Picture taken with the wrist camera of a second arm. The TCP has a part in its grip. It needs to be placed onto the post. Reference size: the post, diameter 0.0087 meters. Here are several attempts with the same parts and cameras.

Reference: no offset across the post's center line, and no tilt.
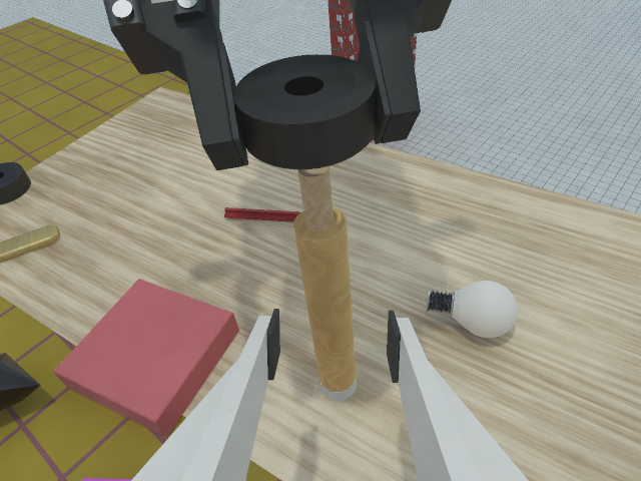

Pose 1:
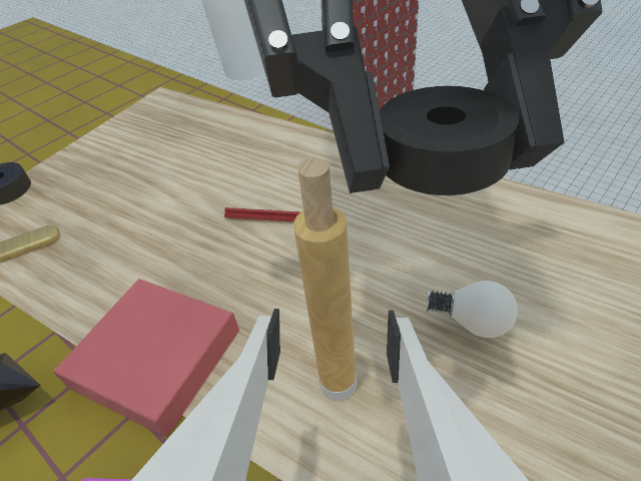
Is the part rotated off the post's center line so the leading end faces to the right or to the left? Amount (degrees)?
1° right
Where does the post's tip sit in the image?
[313, 167]
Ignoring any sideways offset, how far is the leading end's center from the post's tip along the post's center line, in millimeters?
1 mm

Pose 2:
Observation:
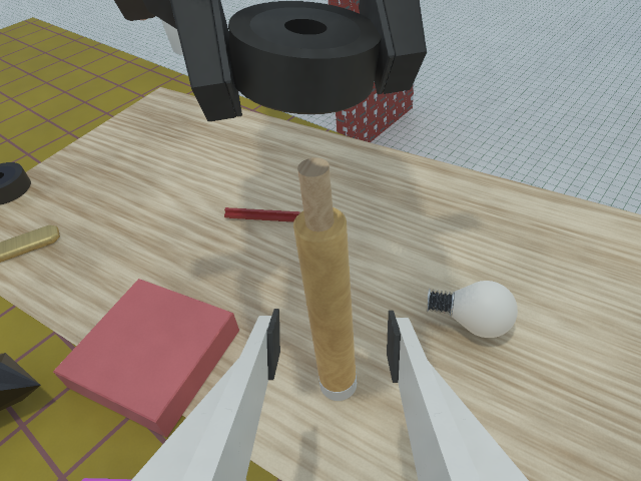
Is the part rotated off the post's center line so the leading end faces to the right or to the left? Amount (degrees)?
9° left
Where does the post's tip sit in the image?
[313, 167]
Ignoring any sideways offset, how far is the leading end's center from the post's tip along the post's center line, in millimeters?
24 mm
